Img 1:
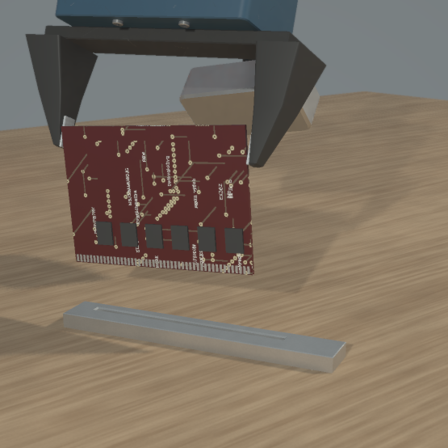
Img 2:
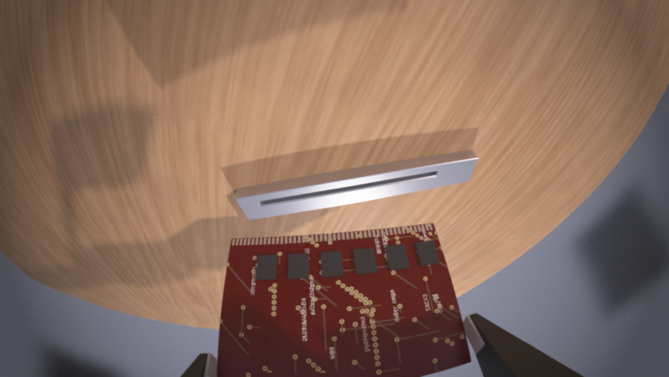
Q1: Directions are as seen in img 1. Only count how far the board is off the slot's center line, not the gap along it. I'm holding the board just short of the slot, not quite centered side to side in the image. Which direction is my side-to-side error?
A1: Leftward.
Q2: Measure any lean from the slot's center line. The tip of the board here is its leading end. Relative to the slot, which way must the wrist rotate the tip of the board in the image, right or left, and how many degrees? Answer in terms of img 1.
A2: Left, 4 degrees
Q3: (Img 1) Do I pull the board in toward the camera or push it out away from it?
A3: Pull it in toward the camera, 6.7 mm.
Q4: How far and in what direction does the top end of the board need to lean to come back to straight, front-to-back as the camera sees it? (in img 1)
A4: 2° toward the camera
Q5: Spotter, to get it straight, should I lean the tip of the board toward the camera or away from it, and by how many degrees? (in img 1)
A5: Away from the camera, 2°
